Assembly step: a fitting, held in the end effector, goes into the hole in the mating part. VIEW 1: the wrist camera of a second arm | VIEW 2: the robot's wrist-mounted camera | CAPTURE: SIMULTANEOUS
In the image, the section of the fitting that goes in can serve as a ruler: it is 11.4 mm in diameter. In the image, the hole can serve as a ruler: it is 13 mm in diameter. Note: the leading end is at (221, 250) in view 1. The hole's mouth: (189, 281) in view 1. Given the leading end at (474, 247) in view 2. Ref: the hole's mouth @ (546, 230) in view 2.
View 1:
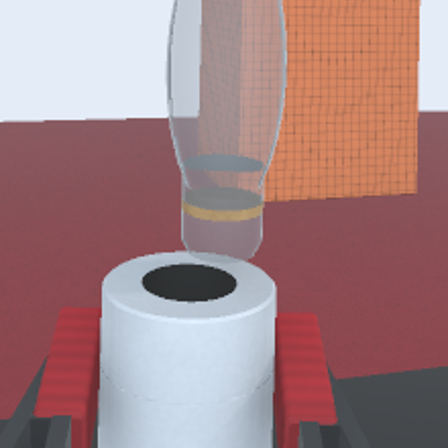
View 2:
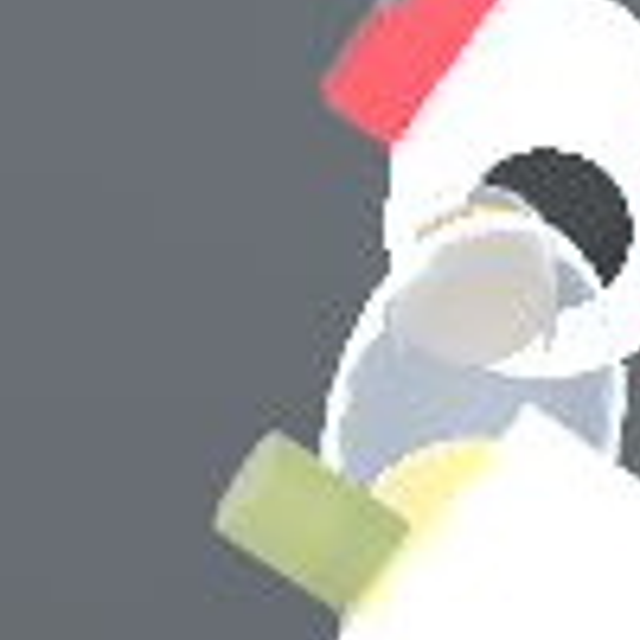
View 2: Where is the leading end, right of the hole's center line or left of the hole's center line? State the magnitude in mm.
left, 5.3 mm
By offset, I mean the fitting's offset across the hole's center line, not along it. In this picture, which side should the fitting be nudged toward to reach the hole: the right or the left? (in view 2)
It should be nudged toward the right.
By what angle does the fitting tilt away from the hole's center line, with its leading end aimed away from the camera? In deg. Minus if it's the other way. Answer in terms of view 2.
0
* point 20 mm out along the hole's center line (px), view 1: (193, 134)
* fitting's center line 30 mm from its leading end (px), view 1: (226, 36)
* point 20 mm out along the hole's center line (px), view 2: (553, 349)
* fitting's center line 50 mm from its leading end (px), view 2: (470, 621)
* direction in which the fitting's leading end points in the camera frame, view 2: [-0.01, -0.18, 0.98]
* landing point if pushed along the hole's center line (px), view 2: (474, 229)
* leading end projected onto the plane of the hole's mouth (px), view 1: (220, 274)
